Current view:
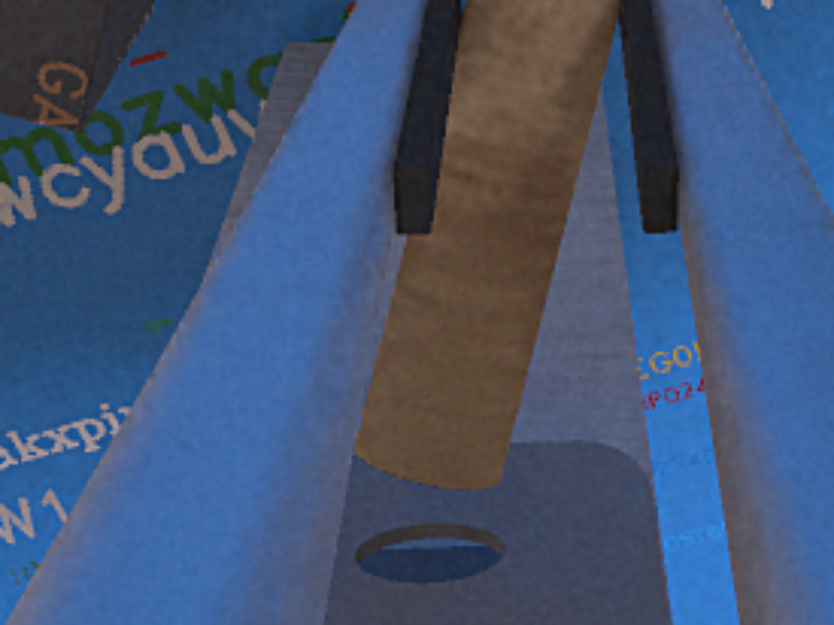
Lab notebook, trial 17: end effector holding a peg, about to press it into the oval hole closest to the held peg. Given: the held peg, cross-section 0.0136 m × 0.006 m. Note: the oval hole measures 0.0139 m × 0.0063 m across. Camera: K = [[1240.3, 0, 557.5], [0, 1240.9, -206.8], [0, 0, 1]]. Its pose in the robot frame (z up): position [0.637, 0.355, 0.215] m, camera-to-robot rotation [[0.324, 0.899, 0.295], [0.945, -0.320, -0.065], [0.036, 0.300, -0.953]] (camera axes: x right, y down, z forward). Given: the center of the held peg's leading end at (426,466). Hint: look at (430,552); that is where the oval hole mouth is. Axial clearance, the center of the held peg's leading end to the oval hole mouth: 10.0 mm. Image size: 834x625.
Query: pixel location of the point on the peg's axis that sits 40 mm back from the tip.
(534,40)
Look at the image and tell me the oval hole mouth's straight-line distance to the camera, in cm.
13.5 cm
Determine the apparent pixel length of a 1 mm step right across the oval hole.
10.9
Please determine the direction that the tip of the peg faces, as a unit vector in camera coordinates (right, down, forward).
[-0.24, 0.97, 0.04]
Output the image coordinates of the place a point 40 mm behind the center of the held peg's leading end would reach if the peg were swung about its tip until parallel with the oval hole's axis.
(406,73)
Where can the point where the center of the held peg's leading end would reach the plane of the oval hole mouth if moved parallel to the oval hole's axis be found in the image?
(431,551)
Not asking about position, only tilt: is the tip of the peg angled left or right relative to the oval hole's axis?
left
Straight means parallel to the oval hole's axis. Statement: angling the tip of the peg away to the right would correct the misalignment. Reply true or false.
true
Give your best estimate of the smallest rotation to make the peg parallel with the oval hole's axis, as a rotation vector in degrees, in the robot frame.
[4, 13, 15]
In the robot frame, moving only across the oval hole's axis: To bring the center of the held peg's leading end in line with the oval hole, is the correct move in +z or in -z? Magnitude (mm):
+z, 0.1 mm
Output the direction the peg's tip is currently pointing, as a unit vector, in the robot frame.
[0.81, -0.54, 0.24]
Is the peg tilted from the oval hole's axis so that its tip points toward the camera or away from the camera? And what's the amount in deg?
toward, 13°
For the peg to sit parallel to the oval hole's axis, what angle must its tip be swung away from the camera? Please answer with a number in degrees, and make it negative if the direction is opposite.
+13
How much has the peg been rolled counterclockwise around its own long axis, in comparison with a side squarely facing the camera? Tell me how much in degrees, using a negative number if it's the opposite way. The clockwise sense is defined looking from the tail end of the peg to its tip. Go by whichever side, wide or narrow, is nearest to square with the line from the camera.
+5
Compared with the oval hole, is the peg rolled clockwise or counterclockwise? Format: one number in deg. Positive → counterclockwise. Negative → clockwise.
-2
